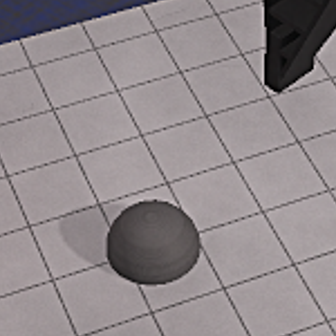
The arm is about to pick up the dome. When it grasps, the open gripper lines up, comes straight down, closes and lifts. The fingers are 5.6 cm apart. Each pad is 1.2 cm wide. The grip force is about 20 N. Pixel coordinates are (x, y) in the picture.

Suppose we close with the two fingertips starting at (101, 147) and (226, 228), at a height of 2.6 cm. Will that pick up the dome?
No
